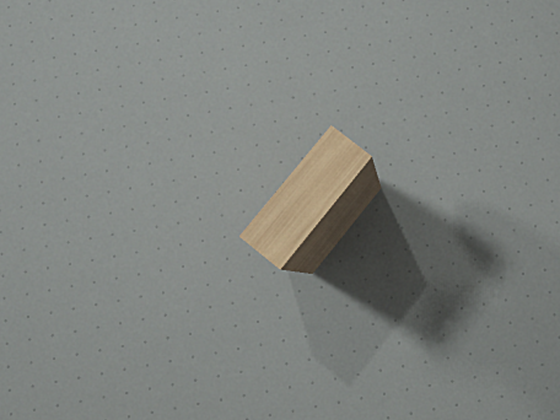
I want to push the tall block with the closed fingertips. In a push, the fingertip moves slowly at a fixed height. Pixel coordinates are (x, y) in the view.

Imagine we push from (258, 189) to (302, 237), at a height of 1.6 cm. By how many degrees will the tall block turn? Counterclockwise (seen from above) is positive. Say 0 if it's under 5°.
28
